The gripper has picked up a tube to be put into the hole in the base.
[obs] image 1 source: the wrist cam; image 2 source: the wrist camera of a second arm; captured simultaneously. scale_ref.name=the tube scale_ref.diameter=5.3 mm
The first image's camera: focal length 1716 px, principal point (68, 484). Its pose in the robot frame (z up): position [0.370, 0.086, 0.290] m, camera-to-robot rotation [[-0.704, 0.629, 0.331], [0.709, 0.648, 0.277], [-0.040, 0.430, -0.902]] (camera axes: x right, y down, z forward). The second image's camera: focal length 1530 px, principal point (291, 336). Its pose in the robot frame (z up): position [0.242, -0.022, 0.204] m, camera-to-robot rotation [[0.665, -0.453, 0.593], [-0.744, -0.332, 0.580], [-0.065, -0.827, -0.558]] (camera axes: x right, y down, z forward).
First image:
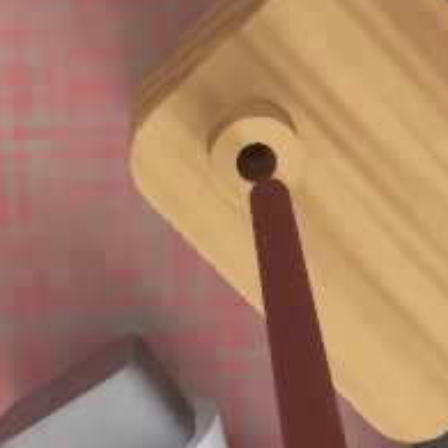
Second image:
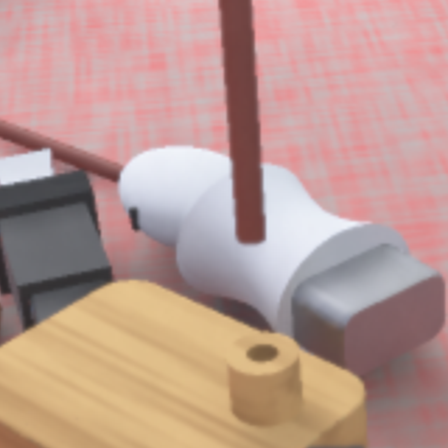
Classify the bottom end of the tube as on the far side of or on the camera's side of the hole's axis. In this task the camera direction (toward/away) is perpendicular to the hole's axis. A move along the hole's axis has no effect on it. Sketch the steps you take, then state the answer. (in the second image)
The second image: leading end at (251, 237), hole at (262, 353)
The first image: leading end at (269, 197), hole at (256, 163)
Let g be the gap along the axis, d the offset away from the second image's camera, and s the offset to the right in the second image
s ≈ -0.1 mm
In the second image it looks 20.1 mm out along the axis: 0.82 g + 0.57 d = 20.1
In the first image it looks 4.8 mm out along the axis: 0.26 g + 0.94 d - 0.23 s = 4.8
Solving: g = 26.0 mm, d = -2.1 mm
So: Camera's side
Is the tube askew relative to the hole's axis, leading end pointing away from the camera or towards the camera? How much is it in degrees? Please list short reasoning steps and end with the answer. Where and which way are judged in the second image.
If it were straight, the tube would be seen about 60° from end-on
It's seen about 58° from end-on
Its rear end leans 60 - 58 = 2° towards the camera, so its leading end points away from the camera
So: 2 deg away
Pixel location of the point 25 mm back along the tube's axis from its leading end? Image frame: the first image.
(279, 250)
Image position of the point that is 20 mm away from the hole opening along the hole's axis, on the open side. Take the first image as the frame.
(265, 201)
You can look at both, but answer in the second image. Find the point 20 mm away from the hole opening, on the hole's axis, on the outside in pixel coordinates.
(253, 260)
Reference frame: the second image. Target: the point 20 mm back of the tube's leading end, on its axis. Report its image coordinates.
(244, 134)
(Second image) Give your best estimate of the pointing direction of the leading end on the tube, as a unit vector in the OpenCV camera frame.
[0.04, 0.81, 0.58]
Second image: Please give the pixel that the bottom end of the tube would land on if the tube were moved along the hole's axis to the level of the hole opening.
(262, 360)
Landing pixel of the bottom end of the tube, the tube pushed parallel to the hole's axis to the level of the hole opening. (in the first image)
(257, 147)
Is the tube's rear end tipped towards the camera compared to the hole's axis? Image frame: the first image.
Yes
